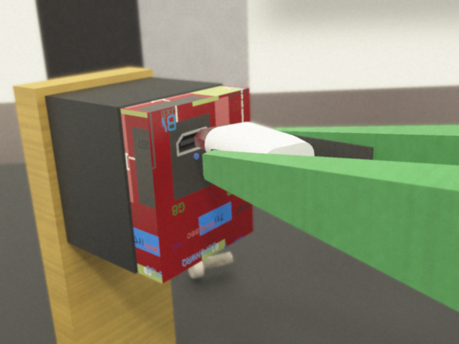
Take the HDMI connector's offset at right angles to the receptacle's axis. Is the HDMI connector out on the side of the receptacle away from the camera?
No

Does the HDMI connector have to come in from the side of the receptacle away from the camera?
No

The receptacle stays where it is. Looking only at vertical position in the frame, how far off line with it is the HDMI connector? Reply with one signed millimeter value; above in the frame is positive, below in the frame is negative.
+3.0 mm

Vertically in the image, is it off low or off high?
High

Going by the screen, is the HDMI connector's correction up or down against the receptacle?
The correction is down on the screen.

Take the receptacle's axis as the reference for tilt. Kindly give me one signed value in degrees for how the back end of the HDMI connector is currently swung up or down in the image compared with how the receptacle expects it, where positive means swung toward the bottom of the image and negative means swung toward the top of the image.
+6°

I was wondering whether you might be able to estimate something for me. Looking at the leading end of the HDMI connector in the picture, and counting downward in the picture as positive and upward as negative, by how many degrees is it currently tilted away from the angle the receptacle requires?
-6°

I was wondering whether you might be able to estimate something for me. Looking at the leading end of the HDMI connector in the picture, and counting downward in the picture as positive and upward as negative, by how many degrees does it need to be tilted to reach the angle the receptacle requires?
+6°

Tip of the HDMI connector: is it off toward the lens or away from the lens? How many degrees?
Away from the lens, 18°

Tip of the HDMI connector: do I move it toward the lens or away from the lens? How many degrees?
Toward the lens, 18°

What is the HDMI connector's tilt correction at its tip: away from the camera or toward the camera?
The tip needs 18° toward the camera.
